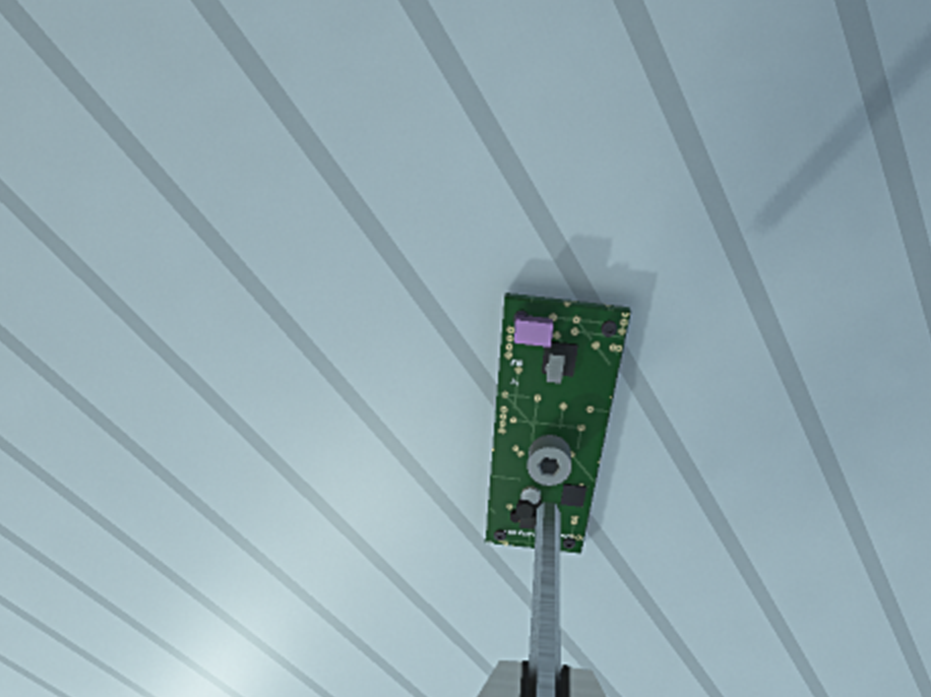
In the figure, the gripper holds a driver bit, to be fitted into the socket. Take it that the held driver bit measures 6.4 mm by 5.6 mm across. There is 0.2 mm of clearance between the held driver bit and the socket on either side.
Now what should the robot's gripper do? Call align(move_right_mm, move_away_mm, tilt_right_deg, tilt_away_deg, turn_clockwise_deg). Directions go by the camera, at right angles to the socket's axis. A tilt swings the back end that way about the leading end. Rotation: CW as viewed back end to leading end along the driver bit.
align(0.0, 0.0, 0, 0, 0)
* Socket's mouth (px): (549, 466)
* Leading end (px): (548, 510)
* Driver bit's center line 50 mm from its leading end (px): (545, 650)
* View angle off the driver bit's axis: 35°
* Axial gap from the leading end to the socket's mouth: 24 mm
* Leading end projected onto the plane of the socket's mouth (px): (549, 466)
